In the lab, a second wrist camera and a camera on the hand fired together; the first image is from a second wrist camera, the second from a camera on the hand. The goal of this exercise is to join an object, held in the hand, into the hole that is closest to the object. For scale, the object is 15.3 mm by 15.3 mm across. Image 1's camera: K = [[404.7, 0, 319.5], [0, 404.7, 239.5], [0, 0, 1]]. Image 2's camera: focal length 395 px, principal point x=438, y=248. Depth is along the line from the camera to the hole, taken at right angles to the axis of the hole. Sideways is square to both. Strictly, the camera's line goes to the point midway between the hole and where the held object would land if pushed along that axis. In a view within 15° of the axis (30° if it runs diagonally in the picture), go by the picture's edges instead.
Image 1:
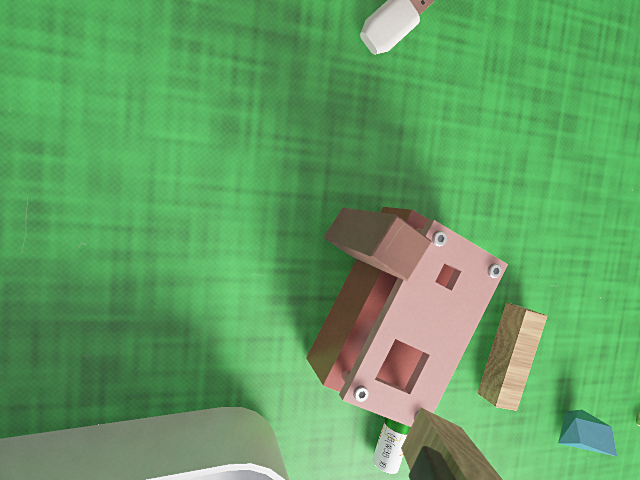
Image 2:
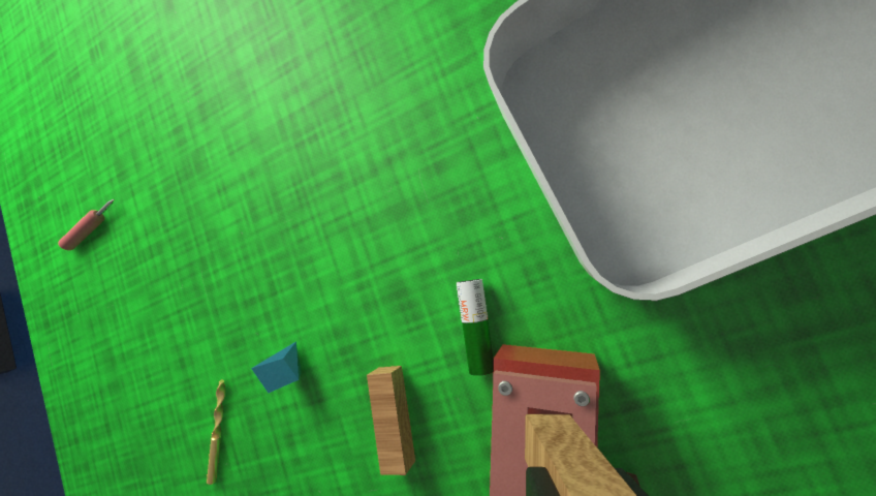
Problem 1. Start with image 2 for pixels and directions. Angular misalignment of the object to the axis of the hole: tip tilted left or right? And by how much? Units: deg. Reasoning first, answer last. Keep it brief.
Tip at x=547, y=436
30 mm back along its center line: x=578, y=488
If it were straight, that would be at x=543, y=484
The difference has a component of 36.1 px right
At about 3.95 px/mm, that's 36.1 / 3.95 = 9.1 mm
Its back end leans asin(9.1 / 30) = 18° that way, so its tip points left
Answer: 18 deg left

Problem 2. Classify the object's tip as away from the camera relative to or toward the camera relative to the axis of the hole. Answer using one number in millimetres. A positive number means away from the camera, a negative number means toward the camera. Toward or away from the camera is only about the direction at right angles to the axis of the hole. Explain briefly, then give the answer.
Image 2: tip at x=547, y=436, hole at x=549, y=432
Image 1: tip at x=430, y=437, hole at x=402, y=367
Let g be the gap along the axis, d the offset away from image 2's camera, and s the offset to the right in image 2
s ≈ -0.6 mm
In image 2 it looks 1.5 mm out along the axis: 0.4 g + 0.92 d = 1.5
In image 1 it looks 21.1 mm out along the axis: 0.6 g - 0.17 d - 0.78 s = 21.1
Solving: g = 31.0 mm, d = -11.9 mm
Answer: -11.9
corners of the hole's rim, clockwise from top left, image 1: x=395, y=338, x=430, y=354, x=410, y=394, x=374, y=379
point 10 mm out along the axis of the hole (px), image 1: x=415, y=377
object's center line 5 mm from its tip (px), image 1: x=435, y=444
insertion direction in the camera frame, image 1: [-0.28, -0.12, 0.95]
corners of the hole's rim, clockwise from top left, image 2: x=527, y=407, x=572, y=413, x=571, y=458, x=526, y=450
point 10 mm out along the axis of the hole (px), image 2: x=548, y=443
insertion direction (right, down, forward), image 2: [0.30, 0.01, 0.95]
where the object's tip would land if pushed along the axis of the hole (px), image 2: x=549, y=404
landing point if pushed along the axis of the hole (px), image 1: x=390, y=393
